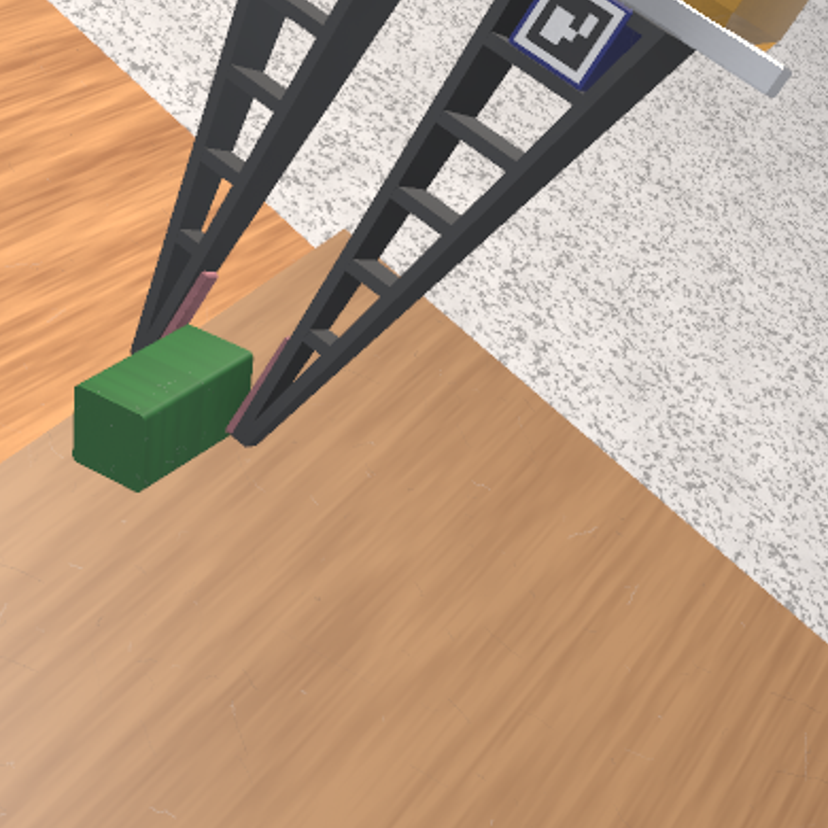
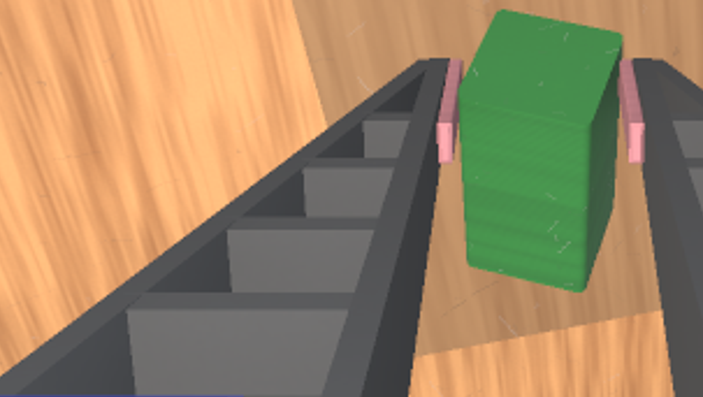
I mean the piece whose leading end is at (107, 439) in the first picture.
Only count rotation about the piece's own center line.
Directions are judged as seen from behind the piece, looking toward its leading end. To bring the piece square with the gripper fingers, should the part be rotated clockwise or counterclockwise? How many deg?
Counterclockwise, 16.9°
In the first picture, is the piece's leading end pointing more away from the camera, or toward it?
Toward
